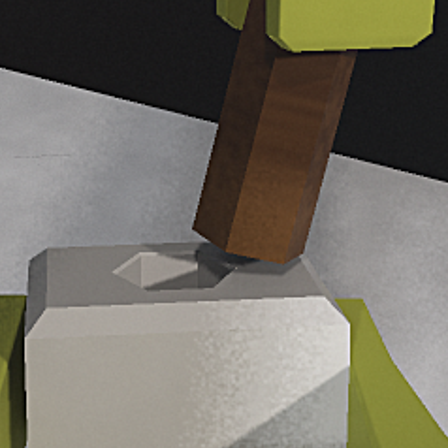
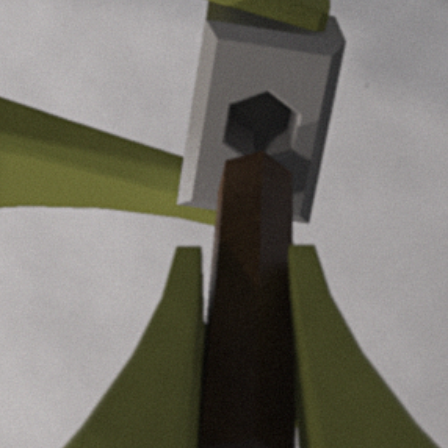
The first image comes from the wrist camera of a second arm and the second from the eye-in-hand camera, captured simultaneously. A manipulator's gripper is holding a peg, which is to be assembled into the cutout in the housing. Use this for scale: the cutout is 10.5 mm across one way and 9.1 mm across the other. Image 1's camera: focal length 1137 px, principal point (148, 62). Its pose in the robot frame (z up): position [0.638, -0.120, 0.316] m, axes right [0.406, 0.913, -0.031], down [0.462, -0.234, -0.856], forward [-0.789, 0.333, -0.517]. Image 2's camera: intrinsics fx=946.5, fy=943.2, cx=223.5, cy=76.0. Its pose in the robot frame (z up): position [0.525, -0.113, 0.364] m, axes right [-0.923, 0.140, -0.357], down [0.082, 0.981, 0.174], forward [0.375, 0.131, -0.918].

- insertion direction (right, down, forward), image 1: [0.01, 0.99, 0.17]
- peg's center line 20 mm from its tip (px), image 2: (250, 288)
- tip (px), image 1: (247, 241)
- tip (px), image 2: (254, 181)
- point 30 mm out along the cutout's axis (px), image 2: (269, 230)

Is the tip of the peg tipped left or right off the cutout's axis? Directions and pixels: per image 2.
right

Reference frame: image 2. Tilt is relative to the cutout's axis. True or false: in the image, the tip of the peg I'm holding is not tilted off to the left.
True
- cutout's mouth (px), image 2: (261, 128)
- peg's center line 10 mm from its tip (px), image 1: (275, 134)

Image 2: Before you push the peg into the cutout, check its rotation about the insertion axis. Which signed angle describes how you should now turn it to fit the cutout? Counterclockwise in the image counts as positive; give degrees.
+2°

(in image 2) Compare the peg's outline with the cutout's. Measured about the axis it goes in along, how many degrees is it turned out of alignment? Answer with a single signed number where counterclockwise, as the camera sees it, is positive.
-2 degrees

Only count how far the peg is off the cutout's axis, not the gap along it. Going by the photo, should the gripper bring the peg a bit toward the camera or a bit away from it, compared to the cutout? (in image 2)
A bit toward the camera, 6.5 mm.

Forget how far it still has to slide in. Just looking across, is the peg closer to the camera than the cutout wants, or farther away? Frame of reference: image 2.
farther away
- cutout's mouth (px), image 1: (174, 269)
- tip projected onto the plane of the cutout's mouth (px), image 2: (254, 174)
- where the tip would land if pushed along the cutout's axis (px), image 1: (247, 265)

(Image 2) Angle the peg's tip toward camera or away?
away

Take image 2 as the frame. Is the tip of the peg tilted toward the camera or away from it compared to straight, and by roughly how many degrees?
Toward the camera, 14°
